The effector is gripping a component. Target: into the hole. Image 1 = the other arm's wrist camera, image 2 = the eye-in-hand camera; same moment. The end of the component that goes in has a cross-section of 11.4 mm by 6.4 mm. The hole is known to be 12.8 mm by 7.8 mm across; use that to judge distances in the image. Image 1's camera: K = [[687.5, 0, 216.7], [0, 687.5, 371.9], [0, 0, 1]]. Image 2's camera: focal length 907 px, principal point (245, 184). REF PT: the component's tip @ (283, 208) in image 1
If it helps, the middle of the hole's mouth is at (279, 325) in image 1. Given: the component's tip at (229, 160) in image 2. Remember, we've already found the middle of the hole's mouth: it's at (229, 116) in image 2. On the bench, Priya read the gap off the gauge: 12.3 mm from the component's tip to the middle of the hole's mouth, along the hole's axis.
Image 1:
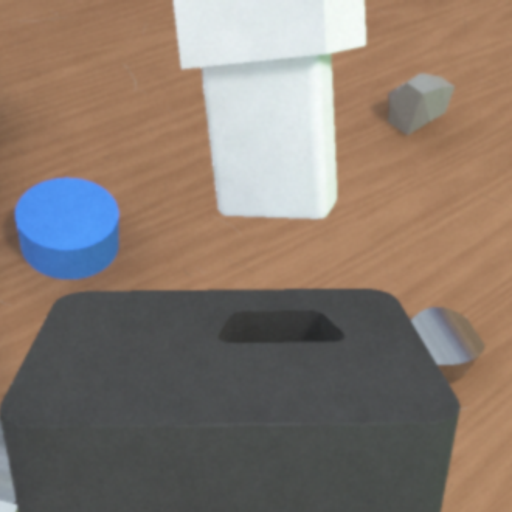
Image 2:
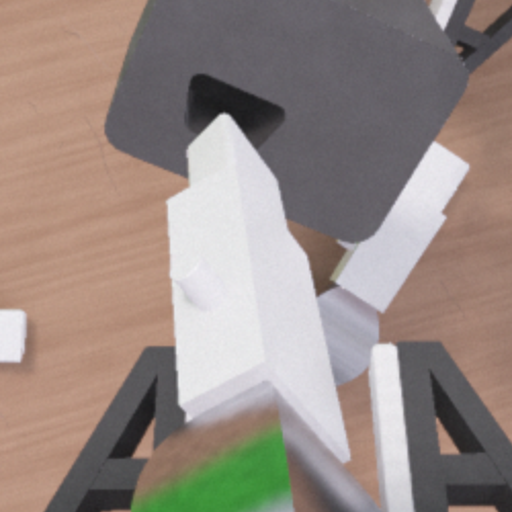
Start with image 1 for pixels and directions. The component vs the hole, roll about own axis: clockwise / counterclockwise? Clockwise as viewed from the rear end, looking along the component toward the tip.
clockwise
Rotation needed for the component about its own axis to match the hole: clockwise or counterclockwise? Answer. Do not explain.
counterclockwise
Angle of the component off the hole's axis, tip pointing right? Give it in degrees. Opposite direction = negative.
6
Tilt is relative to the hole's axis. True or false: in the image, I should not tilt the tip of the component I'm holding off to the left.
False
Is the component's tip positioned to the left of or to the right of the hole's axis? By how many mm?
0.0 mm
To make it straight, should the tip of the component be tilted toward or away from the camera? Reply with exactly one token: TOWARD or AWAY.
AWAY
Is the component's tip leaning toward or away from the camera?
It's leaning toward the camera.
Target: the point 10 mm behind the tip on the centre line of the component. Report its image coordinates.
(275, 95)
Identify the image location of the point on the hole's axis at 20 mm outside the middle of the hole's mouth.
(286, 122)
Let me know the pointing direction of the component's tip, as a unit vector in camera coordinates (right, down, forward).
[0.12, 0.89, 0.44]
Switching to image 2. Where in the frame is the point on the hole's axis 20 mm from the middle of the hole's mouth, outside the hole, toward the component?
(228, 194)
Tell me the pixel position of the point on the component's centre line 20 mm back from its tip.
(245, 271)
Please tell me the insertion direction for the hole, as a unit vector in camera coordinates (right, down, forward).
[-0.01, -0.47, 0.88]
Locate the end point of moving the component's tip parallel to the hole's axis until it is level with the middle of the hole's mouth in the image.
(229, 116)
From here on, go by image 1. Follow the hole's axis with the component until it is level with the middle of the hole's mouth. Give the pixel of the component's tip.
(279, 326)
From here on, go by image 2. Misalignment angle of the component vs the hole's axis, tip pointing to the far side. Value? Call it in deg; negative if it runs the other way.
-5
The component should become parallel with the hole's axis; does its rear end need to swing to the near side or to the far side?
near side
